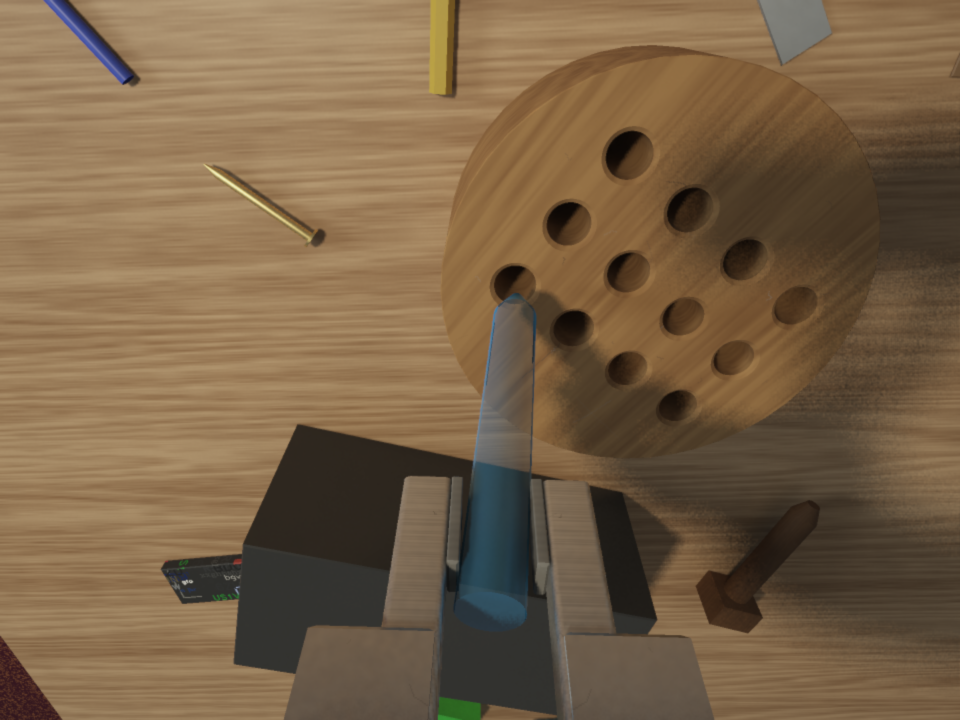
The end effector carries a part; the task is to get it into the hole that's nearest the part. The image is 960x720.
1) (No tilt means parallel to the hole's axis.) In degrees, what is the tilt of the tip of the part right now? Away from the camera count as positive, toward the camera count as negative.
-6°
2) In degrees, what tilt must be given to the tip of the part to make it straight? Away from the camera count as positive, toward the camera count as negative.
+6°
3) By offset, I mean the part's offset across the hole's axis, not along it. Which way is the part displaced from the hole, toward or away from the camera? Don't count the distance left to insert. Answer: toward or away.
toward
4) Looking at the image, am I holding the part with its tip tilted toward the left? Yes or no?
No
